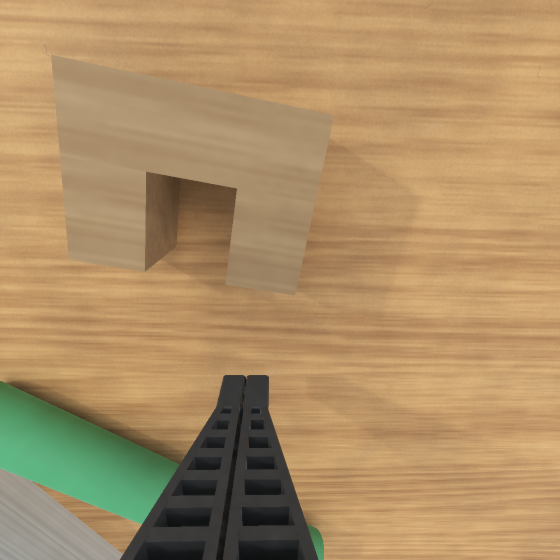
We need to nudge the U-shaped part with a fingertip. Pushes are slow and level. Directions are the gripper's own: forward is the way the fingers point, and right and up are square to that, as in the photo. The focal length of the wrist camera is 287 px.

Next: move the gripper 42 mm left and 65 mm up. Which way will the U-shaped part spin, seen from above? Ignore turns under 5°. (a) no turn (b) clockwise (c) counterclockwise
b

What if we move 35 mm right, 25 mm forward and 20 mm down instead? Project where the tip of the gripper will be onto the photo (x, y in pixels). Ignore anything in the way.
[320, 384]
